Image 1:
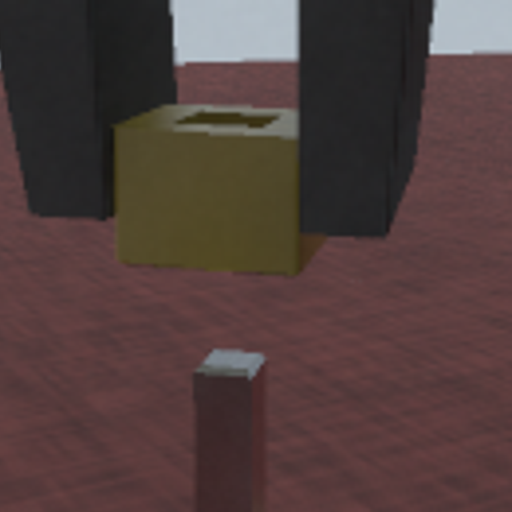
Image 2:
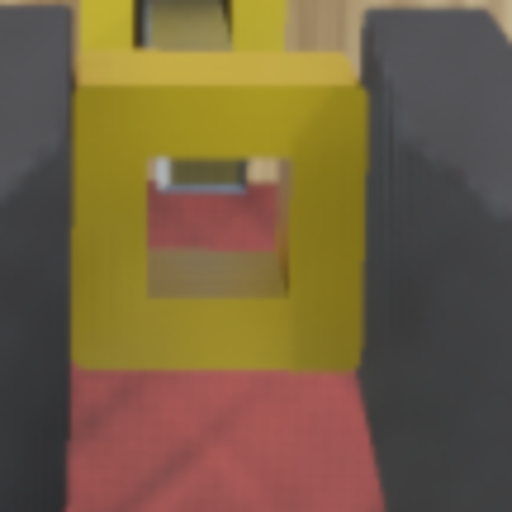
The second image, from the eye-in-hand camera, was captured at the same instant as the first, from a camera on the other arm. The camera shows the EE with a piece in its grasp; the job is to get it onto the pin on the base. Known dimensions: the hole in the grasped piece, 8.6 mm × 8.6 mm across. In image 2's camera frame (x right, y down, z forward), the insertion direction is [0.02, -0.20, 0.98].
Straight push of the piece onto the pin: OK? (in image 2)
Yes. It's lined up and straight, so guide it straight on.
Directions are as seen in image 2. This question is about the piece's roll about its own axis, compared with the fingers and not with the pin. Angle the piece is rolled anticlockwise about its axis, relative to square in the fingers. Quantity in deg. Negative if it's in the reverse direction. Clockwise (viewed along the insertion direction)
0
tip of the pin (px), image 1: (230, 359)
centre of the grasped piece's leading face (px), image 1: (230, 248)
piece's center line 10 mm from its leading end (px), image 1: (229, 150)
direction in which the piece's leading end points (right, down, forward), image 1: [-0.03, 0.94, 0.33]
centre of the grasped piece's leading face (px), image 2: (210, 185)
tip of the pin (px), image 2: (203, 149)
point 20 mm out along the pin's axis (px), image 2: (215, 211)
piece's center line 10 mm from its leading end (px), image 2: (216, 218)
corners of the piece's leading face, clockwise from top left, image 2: (74, 49), (350, 51), (343, 318), (73, 316)
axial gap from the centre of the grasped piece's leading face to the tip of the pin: 11.9 mm
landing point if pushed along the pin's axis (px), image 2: (203, 149)
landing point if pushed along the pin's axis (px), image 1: (230, 359)
